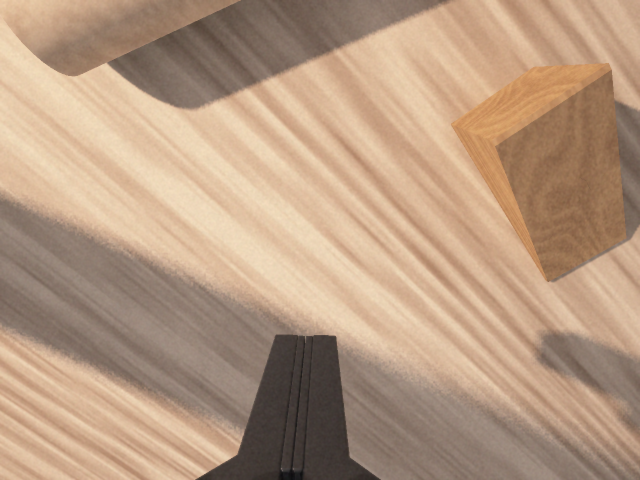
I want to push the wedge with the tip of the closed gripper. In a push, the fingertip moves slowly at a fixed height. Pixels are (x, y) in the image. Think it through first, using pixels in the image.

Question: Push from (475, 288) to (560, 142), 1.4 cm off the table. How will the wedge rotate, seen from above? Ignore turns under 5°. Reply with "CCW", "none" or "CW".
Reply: Center of mass: (544, 165)
Looking along the push, its line passes 0.2 cm right of the center of mass.
The fingertip meets that side 33° from head-on, so it slides along it, and the force ends up right of the center of mass.
That turns it counterclockwise.
Answer: CCW
